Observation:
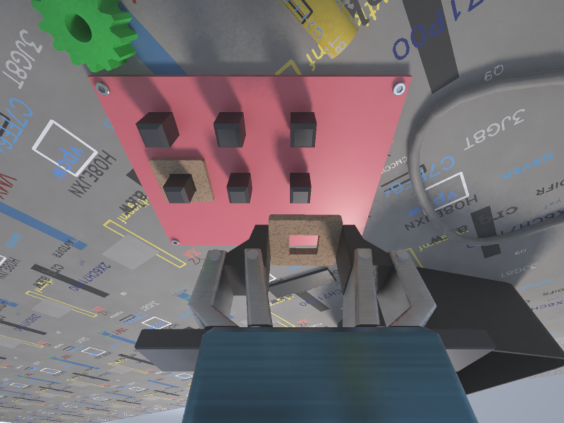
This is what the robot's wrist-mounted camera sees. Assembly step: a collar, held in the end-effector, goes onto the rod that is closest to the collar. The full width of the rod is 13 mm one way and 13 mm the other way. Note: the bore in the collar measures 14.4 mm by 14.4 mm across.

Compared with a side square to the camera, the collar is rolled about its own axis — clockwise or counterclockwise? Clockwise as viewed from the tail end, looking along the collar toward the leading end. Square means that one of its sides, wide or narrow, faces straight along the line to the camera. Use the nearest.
Clockwise
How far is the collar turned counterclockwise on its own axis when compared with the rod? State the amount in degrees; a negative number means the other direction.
0.0
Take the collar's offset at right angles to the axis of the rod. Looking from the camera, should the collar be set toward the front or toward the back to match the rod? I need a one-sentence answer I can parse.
It should be set toward the back.
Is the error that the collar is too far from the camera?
No
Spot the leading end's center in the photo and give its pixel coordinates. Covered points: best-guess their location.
(303, 238)
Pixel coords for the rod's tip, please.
(300, 197)
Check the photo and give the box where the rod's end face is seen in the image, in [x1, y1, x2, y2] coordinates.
[293, 191, 308, 203]
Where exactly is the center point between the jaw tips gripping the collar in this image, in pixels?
(303, 241)
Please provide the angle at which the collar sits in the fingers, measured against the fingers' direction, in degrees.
0.9 deg
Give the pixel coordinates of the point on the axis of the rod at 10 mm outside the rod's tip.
(301, 208)
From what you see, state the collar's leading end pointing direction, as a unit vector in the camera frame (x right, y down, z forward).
[0.01, -0.67, 0.74]
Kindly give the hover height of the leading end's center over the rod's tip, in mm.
35.4 mm
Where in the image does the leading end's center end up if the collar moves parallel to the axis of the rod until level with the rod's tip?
(300, 195)
